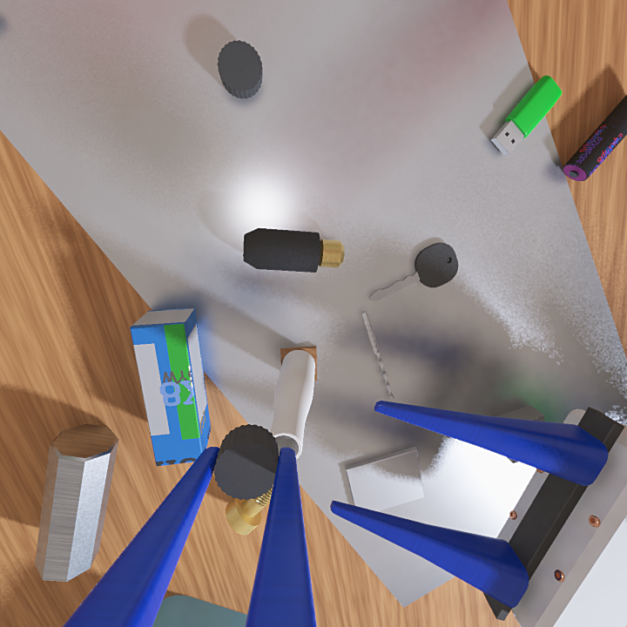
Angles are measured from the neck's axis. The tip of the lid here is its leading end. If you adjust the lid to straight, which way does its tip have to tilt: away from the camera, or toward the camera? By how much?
Toward the camera, 8 degrees
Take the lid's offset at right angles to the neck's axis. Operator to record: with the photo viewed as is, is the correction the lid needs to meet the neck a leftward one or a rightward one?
Rightward
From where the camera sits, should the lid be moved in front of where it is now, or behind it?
behind
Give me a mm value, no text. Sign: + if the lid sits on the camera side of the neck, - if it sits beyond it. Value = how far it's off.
8.6
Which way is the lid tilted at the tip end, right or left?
Left
